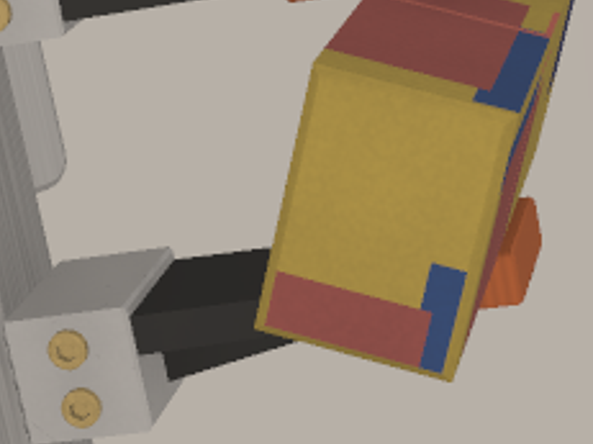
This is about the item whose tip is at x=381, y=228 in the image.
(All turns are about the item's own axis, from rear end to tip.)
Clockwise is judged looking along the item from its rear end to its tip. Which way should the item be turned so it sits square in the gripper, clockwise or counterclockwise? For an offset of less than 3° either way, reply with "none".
Clockwise
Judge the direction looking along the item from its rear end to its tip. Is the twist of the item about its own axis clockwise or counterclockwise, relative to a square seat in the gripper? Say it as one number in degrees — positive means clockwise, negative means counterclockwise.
-24
